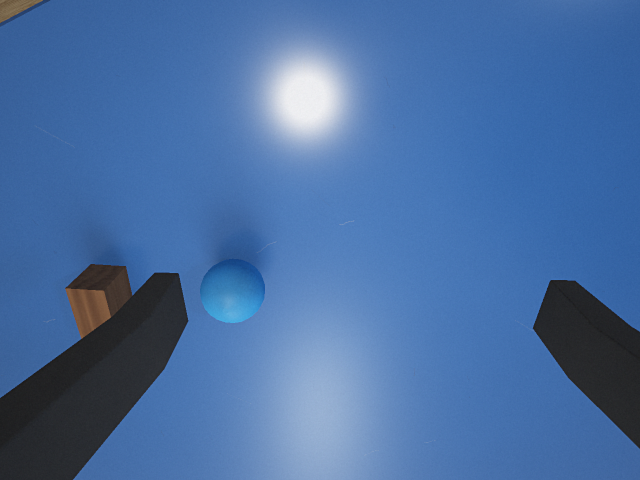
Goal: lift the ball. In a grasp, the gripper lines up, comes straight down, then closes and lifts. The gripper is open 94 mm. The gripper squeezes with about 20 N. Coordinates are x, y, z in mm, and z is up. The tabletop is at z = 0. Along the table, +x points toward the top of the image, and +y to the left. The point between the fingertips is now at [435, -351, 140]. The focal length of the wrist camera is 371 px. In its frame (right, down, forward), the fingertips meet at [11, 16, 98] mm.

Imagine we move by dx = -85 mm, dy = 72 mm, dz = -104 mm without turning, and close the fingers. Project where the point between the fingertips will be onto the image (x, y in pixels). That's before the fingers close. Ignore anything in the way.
[225, 306]

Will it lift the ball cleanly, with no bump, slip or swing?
No
